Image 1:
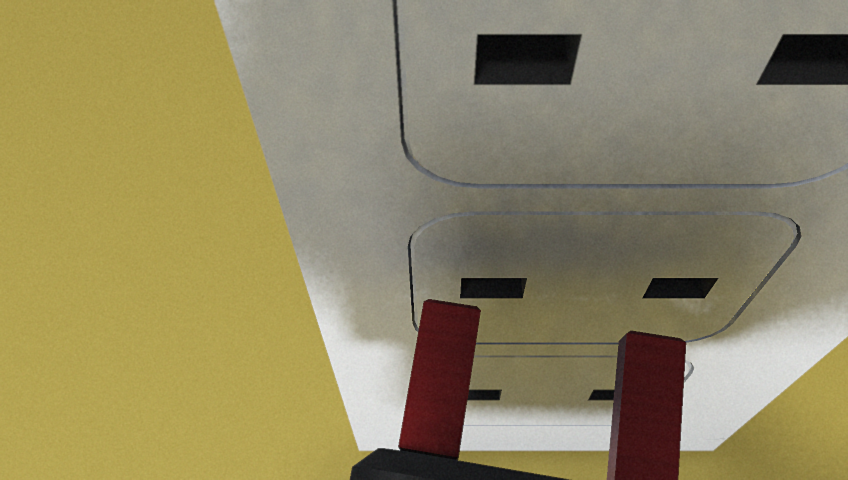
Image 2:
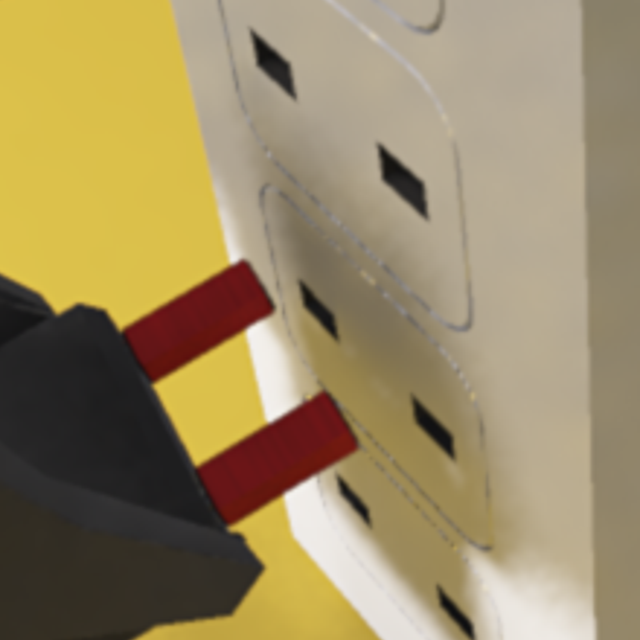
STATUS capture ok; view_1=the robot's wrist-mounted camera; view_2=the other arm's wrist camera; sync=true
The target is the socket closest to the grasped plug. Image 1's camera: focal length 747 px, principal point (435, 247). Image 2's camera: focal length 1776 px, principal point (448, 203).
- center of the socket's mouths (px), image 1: (586, 288)
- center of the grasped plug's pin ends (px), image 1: (551, 321)
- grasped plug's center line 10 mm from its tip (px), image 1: (540, 412)
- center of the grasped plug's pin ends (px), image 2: (302, 347)
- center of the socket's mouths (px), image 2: (374, 367)
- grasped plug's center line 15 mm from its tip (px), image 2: (183, 418)
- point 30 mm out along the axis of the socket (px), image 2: (141, 512)
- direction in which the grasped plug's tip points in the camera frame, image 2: [0.85, -0.50, 0.14]
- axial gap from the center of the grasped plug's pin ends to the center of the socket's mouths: 6 mm
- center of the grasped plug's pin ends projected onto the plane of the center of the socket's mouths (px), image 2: (345, 322)
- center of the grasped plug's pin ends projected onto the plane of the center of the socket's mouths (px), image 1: (547, 275)
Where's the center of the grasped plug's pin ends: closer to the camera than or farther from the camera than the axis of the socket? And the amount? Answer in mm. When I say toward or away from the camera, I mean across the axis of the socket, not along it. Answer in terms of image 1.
4 mm closer
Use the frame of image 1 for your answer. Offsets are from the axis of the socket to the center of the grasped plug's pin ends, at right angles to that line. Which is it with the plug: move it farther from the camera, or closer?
Move it farther from the camera, 4 mm.
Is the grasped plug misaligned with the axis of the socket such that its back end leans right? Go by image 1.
no
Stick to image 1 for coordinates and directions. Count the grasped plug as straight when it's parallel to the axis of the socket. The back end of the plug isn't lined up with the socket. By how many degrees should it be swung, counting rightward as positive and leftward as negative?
+11.5°
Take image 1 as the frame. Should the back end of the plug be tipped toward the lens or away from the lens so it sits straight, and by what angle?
Toward the lens, 9.4°
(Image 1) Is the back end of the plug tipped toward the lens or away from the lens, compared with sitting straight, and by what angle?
Away from the lens, 9.4°
